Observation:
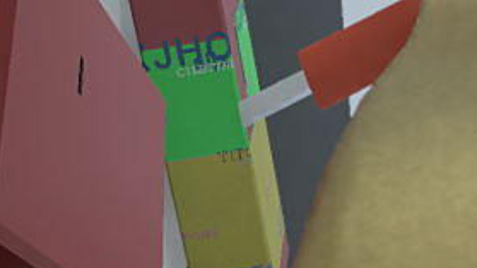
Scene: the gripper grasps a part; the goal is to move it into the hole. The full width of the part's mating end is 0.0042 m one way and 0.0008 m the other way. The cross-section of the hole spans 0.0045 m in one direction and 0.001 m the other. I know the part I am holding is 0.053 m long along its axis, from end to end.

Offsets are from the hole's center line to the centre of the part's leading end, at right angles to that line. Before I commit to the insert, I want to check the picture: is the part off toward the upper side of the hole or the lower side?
It's off toward the lower side in the picture.
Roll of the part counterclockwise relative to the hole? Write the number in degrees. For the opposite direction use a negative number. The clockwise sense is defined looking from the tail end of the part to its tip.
-30.0
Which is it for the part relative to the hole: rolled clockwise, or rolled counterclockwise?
clockwise
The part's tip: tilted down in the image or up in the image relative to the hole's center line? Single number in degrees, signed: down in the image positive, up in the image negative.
18.8
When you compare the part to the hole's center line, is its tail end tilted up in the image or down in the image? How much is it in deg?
18.8 degrees up
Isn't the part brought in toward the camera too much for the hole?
Yes
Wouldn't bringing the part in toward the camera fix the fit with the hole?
No
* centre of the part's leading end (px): [241, 114]
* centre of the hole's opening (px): [81, 76]
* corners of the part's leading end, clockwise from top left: [238, 102], [241, 107], [245, 127], [241, 123]
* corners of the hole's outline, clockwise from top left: [80, 56], [83, 60], [81, 95], [78, 91]
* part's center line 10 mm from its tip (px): [324, 72]
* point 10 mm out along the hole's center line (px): [172, 62]
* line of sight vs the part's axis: 79.6 degrees
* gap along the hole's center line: 18.0 mm
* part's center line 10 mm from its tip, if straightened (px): [332, 100]
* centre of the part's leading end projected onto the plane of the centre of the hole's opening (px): [69, 142]
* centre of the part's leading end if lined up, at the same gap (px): [242, 51]
